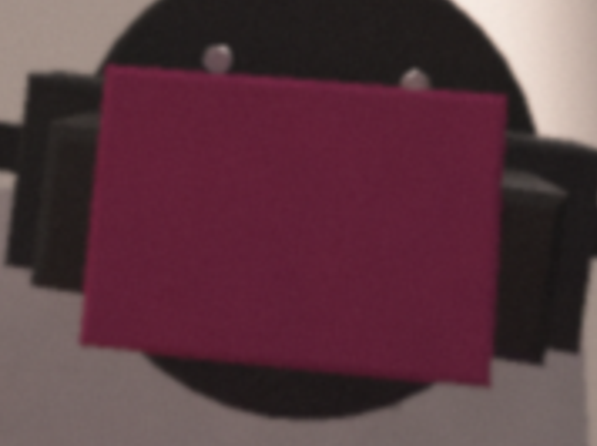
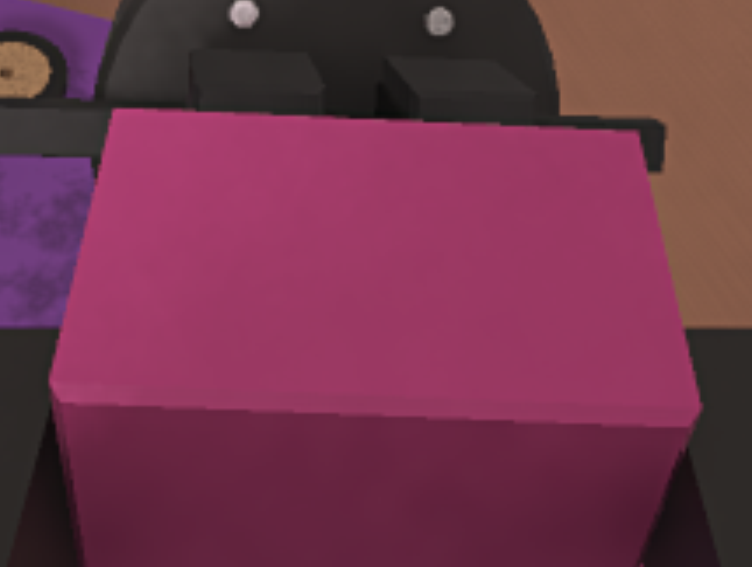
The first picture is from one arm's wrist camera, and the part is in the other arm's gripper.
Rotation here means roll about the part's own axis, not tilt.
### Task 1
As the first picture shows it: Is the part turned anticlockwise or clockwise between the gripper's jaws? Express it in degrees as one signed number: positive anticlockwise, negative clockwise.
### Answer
3
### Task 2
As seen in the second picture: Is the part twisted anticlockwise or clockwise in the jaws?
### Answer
clockwise
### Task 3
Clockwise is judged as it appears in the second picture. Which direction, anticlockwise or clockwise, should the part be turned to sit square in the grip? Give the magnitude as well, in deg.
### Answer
anticlockwise, 3 degrees
